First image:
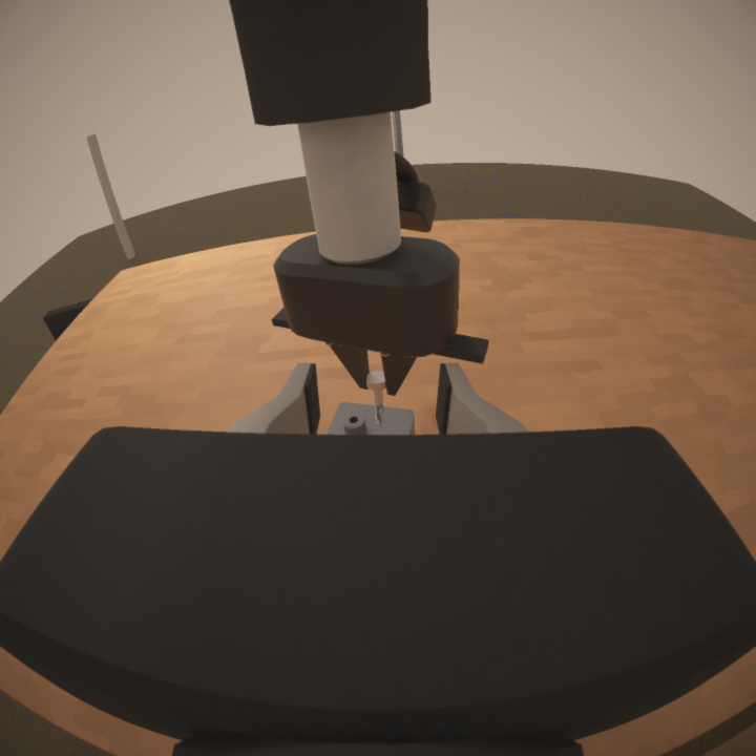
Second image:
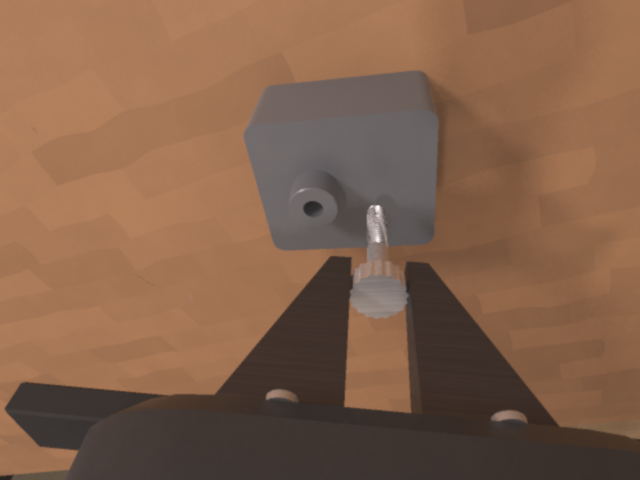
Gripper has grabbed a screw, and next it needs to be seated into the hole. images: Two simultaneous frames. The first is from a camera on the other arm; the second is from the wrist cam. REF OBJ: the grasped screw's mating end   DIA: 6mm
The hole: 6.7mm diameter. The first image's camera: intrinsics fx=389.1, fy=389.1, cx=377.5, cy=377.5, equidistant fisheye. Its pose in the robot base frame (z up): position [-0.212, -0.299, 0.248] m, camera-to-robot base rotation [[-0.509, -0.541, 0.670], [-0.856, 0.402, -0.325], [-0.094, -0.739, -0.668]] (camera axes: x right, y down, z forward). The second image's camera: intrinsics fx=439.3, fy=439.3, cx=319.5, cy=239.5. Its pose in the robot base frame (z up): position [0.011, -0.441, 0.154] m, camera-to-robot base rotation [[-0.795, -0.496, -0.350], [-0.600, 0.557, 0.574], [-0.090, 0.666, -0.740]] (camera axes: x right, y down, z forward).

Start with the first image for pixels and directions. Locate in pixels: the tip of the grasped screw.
x=380, y=423
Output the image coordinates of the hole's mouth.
x=353, y=419
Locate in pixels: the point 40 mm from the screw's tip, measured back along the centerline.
x=377, y=377
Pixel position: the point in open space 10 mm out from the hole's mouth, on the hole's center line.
x=351, y=410
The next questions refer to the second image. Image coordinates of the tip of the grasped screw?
x=376, y=212
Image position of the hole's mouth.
x=313, y=209
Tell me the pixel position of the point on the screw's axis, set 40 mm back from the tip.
x=378, y=297
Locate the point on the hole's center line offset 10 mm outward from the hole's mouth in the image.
x=310, y=229
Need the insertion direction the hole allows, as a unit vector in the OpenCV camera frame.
[0.09, -0.67, 0.74]
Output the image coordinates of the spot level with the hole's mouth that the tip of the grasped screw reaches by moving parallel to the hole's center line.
x=376, y=209
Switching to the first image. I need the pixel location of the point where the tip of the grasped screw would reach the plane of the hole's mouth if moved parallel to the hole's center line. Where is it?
x=380, y=425
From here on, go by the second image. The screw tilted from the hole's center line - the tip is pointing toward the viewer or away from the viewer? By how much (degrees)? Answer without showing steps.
away, 7°
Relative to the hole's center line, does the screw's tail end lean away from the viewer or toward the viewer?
toward
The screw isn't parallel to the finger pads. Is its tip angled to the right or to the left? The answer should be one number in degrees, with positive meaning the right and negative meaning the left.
0
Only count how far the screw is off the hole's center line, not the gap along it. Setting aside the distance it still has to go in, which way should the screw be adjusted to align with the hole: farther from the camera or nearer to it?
Farther
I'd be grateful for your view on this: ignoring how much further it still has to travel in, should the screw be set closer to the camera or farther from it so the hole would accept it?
farther
